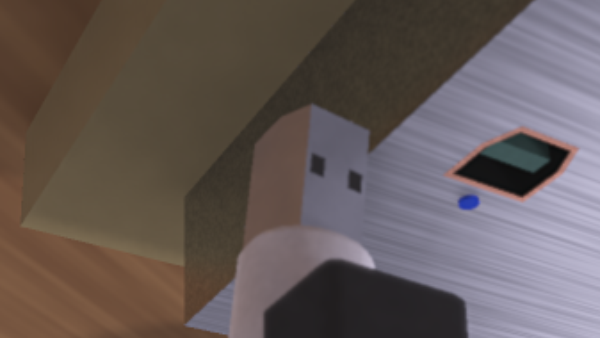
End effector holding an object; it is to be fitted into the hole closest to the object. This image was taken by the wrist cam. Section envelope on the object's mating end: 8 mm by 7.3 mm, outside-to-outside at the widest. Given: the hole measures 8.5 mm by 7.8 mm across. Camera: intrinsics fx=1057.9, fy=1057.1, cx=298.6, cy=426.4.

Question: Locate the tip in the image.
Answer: (317, 137)
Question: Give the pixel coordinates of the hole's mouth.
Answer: (516, 164)
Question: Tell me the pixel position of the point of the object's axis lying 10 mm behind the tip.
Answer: (308, 239)
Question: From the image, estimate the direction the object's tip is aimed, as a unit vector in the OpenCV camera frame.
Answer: [0.08, -0.92, 0.38]
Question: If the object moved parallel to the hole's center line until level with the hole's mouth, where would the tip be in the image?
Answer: (317, 130)
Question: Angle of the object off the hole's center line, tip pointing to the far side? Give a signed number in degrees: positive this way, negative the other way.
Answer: 2.7
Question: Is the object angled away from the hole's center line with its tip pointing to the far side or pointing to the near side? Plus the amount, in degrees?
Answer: 2.7° to the far side
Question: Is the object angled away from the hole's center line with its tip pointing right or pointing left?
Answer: Right
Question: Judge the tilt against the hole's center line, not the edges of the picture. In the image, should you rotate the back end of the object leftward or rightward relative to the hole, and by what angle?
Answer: Rightward, 6.4°
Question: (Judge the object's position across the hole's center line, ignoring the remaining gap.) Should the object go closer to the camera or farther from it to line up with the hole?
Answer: Farther
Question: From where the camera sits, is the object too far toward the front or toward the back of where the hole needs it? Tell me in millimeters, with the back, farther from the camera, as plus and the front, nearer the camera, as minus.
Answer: -8.6 mm
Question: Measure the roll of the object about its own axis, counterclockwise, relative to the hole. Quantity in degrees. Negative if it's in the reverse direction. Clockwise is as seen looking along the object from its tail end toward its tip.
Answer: 0.0
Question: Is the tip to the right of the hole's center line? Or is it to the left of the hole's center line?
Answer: Left
